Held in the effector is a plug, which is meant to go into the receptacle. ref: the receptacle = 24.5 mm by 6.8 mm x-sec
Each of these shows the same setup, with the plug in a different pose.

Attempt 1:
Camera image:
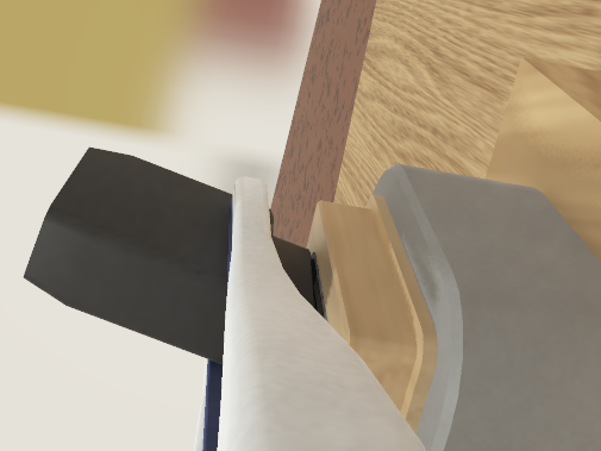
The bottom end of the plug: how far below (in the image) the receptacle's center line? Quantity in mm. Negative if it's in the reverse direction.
-2

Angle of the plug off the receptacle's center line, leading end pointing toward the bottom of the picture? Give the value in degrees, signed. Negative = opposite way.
11.1
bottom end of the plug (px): (304, 301)
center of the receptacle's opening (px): (315, 317)

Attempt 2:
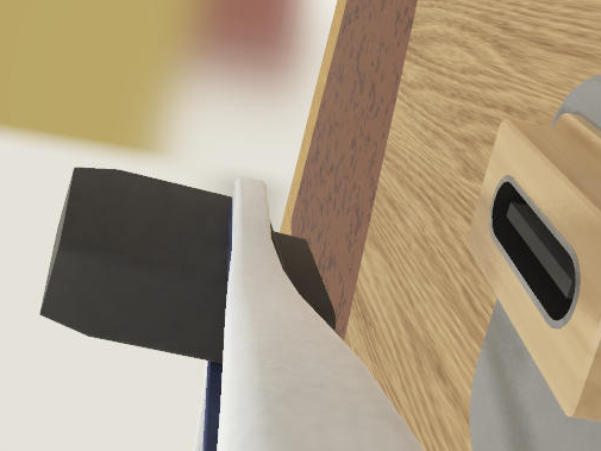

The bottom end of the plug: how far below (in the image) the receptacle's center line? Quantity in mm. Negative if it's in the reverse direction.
10

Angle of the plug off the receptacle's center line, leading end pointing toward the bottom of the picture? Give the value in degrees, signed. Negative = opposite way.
3.3
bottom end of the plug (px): (313, 291)
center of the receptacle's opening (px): (528, 244)

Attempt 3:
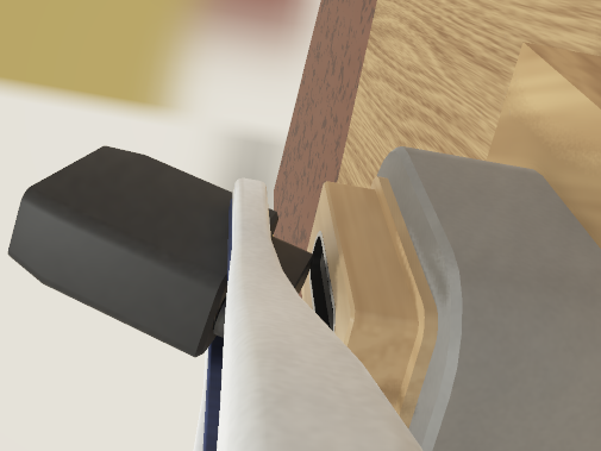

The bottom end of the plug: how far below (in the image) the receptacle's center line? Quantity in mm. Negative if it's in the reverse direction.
2

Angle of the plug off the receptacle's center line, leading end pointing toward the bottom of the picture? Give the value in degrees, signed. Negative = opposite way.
14.7
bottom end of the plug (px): (291, 301)
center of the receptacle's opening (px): (321, 293)

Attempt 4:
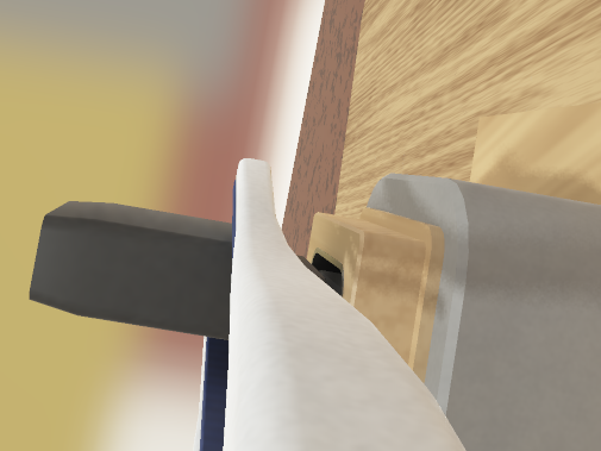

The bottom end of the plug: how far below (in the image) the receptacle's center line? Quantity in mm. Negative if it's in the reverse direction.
1

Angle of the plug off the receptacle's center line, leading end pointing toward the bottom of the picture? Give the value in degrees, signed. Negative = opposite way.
0.0
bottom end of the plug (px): (311, 288)
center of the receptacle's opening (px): (323, 285)

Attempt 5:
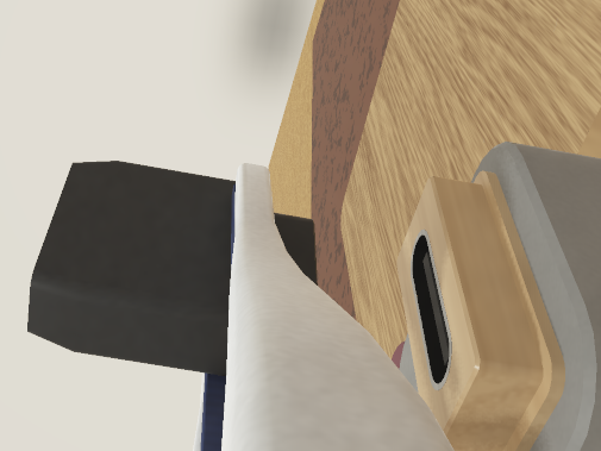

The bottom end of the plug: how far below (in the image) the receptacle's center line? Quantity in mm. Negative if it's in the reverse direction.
0

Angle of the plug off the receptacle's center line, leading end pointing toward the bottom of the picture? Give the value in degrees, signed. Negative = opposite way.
-0.1
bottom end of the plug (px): (312, 285)
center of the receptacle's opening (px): (429, 303)

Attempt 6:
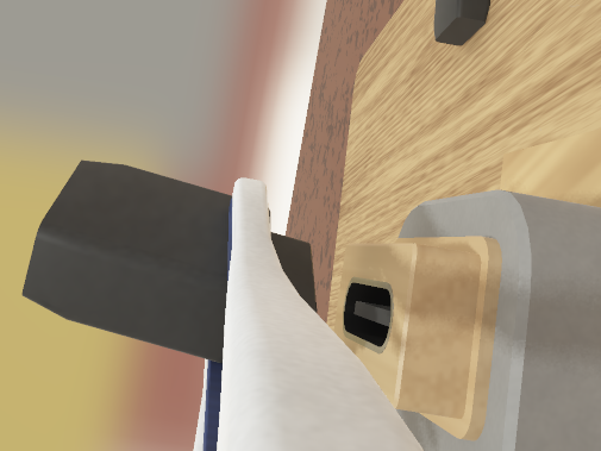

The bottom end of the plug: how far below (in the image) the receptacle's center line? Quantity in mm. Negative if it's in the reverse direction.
-1

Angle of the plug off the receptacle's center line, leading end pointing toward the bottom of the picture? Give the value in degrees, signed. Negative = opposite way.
6.4
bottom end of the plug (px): (307, 294)
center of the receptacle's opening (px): (365, 311)

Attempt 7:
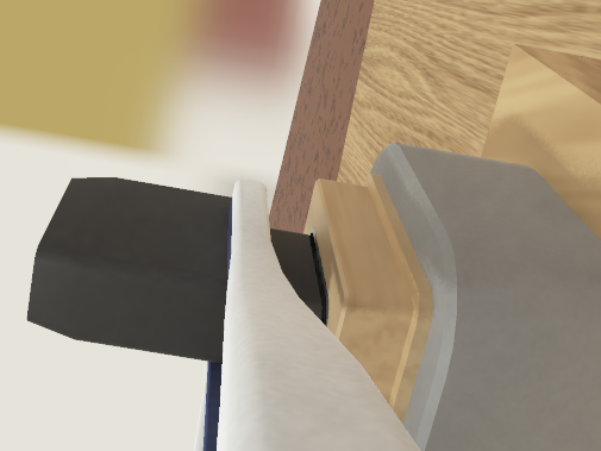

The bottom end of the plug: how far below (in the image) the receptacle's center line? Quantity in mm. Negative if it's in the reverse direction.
0

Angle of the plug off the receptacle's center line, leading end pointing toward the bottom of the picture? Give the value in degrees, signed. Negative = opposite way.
0.0
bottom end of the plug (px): (311, 286)
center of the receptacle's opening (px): (314, 287)
